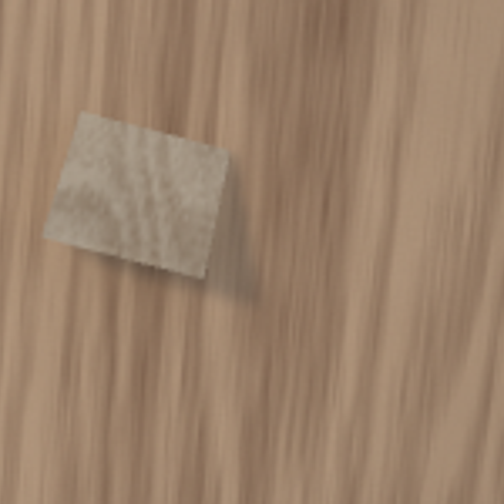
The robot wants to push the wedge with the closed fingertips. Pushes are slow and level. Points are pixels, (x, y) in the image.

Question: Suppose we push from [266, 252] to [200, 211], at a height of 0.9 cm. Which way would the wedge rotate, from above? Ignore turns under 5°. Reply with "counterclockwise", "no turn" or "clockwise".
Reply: counterclockwise
